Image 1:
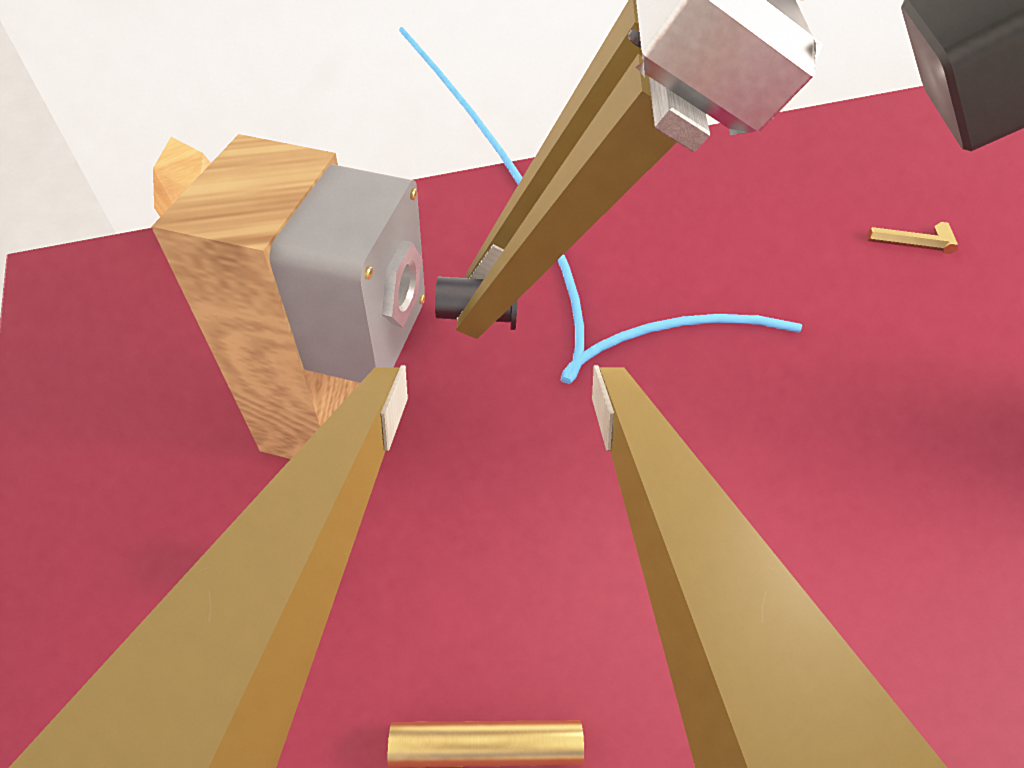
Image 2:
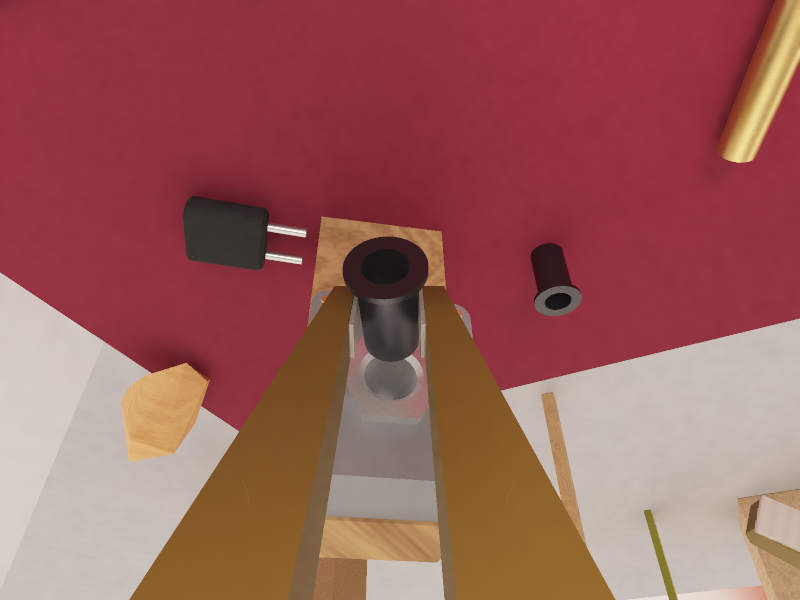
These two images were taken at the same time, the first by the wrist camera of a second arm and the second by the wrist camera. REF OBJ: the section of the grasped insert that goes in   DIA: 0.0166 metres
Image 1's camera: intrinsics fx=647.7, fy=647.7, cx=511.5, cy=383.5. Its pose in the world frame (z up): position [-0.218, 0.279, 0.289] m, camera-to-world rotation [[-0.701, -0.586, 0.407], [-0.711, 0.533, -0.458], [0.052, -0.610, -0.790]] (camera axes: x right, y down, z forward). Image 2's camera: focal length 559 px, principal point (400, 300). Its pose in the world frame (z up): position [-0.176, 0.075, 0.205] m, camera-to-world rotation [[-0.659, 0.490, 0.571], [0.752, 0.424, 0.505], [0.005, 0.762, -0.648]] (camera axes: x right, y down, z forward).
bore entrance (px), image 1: (407, 286)
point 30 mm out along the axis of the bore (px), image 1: (481, 301)
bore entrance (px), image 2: (391, 373)
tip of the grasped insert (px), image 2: (391, 338)
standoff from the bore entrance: 11.4 mm
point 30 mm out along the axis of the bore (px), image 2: (409, 313)
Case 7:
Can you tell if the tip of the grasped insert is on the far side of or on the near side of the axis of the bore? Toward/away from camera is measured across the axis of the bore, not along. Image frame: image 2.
far side
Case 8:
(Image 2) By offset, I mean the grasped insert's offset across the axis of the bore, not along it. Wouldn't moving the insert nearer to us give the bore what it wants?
Yes
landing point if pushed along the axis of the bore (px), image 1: (409, 291)
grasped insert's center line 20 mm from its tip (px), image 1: (487, 300)
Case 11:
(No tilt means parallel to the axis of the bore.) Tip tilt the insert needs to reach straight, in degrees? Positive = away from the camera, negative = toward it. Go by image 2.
-3°
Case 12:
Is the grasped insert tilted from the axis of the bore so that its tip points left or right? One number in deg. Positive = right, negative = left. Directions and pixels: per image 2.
12
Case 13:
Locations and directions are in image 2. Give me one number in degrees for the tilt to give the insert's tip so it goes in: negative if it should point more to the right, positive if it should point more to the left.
+12°
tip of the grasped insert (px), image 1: (437, 297)
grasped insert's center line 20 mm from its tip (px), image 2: (388, 295)
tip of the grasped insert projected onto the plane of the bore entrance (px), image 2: (386, 360)
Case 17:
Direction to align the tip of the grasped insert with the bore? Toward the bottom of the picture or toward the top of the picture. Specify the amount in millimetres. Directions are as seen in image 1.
up, 2.0 mm
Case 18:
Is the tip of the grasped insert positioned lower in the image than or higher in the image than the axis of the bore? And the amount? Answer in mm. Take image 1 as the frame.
lower, 2.0 mm
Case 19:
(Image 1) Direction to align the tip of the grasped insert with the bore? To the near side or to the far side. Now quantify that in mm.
near side, 4.7 mm
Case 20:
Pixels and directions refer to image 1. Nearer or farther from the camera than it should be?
farther
